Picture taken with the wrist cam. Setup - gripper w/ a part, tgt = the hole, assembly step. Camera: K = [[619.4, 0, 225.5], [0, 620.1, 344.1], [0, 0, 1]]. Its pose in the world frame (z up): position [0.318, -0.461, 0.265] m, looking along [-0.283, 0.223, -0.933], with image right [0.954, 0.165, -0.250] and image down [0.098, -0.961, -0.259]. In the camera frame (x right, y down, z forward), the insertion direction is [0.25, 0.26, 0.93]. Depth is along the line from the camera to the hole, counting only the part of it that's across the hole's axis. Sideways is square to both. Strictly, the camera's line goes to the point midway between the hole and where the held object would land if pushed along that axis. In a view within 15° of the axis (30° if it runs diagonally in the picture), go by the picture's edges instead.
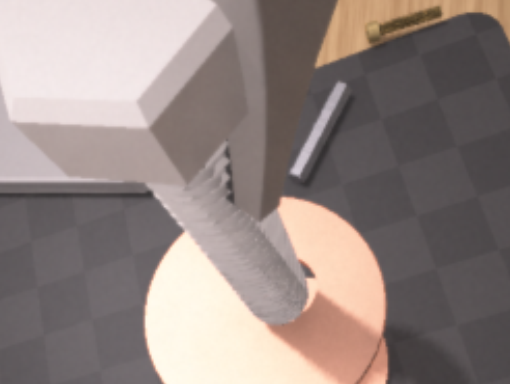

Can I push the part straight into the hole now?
No. Swing the part's rear end 3° farther from the camera, pivoting on its tip. Move the part 3 mm right and 5 mm farther from the camera. Then guide it straight in.
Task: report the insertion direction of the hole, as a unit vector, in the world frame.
[0.00, 0.00, -1.00]
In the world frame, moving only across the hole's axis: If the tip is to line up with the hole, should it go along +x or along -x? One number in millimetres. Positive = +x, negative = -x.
0
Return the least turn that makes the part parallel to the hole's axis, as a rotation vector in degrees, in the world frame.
[-3, -1, 0]
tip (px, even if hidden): (277, 295)
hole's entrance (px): (283, 287)
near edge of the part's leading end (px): (290, 320)
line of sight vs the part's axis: 19°
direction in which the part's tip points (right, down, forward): [0.25, 0.21, 0.95]
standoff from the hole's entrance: 7 mm
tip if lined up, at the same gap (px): (279, 279)
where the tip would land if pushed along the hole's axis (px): (281, 303)
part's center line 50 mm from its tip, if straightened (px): (241, 223)
